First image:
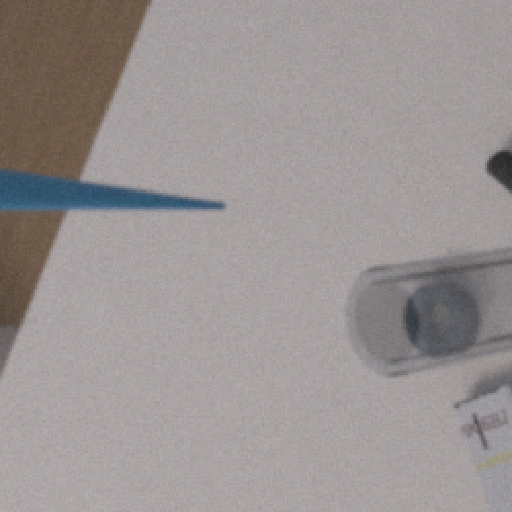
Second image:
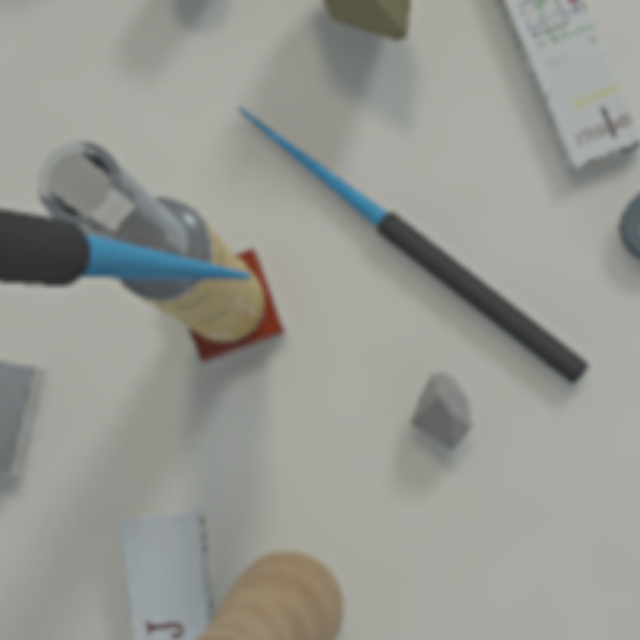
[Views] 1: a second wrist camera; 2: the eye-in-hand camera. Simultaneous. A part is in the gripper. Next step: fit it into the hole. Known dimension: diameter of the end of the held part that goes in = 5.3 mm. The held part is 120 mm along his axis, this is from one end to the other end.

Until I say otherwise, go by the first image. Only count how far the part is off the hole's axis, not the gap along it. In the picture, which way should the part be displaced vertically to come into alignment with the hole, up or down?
Down
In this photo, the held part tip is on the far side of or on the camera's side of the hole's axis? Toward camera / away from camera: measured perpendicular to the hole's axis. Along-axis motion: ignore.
Far side
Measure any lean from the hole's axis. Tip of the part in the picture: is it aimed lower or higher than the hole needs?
lower
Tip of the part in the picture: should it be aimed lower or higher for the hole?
higher
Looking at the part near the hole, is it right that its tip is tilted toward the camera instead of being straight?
No
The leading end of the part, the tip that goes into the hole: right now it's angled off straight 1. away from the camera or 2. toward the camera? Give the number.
1
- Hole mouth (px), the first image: (386, 321)
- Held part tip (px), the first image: (222, 206)
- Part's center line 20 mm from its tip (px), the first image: (125, 199)
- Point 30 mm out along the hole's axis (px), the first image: (187, 358)
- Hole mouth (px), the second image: (79, 183)
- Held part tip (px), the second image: (247, 276)
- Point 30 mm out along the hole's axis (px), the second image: (13, 128)
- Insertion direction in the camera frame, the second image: [0.08, 0.09, 0.99]
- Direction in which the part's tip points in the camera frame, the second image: [0.32, -0.01, 0.95]
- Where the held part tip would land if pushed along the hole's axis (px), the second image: (248, 277)
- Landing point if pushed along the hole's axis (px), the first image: (230, 205)
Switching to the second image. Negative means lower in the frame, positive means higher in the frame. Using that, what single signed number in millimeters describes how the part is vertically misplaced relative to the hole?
-15.1 mm
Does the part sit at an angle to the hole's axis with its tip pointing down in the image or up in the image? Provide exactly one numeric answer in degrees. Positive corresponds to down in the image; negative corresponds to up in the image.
-6
